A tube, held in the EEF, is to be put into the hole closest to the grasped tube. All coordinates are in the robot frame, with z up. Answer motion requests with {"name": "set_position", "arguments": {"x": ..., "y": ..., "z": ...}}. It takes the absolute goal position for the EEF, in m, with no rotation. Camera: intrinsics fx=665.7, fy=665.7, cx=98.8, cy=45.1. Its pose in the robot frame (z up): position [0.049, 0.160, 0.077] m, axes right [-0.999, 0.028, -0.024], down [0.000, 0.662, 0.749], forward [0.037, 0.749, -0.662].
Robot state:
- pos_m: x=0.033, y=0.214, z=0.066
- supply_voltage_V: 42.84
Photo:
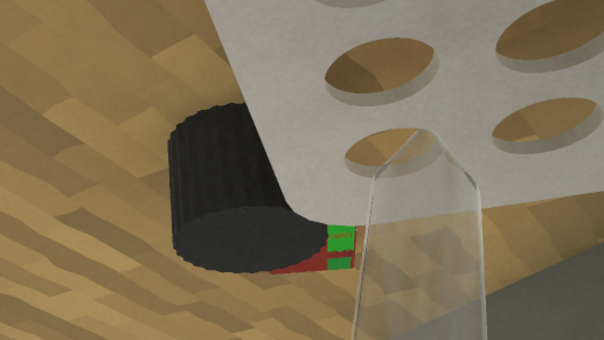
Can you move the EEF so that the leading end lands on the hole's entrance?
{"name": "set_position", "arguments": {"x": 0.035, "y": 0.215, "z": 0.057}}
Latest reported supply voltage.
42.84 V
